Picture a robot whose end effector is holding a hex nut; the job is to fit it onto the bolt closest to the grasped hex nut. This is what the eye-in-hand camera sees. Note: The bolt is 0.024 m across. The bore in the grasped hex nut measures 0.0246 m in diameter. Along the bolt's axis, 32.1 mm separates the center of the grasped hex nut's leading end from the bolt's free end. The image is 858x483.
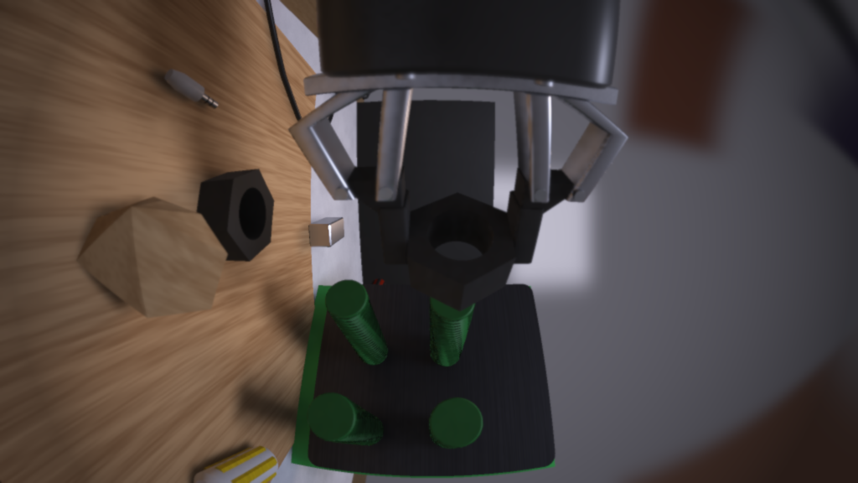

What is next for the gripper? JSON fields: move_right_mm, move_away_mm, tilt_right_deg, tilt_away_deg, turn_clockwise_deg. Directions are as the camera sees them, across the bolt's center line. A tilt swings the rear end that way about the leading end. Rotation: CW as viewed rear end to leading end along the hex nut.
{"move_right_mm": -0.1, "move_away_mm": 0.2, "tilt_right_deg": 0, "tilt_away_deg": 0, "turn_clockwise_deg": 0}
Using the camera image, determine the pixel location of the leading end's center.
(457, 264)
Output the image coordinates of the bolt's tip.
(452, 299)
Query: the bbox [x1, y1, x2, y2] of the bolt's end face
[431, 281, 473, 318]
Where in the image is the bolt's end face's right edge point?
(473, 301)
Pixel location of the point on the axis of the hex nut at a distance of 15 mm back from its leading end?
(459, 242)
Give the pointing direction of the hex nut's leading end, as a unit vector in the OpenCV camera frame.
[0.00, 0.63, 0.78]
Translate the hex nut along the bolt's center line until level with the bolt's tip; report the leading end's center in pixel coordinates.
(452, 299)
